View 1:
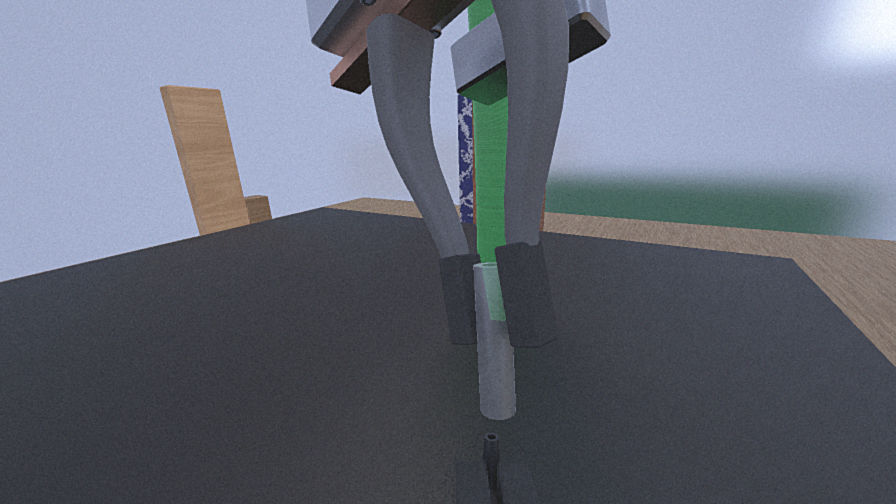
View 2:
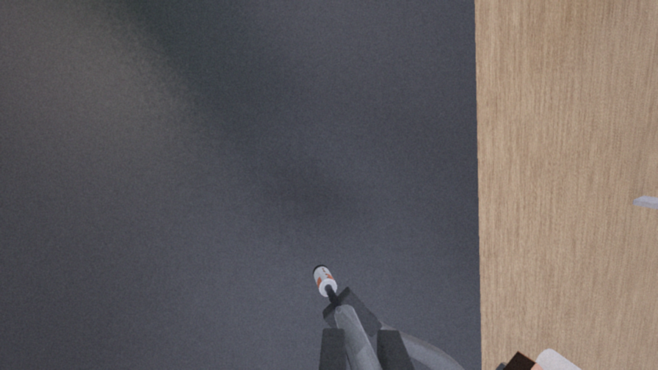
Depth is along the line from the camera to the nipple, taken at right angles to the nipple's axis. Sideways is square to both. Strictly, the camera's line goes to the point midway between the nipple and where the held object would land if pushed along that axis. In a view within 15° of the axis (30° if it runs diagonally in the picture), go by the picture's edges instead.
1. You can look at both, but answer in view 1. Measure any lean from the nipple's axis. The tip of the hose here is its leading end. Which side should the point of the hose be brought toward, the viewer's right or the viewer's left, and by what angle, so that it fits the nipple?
The viewer's left, 3.5°

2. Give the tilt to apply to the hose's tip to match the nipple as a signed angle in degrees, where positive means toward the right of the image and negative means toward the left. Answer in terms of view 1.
-3.5°

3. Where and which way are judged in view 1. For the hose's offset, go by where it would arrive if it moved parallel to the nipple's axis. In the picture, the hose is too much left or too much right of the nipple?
Too much right

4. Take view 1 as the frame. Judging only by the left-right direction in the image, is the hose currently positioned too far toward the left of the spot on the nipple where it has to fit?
No

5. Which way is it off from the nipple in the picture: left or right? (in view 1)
Right
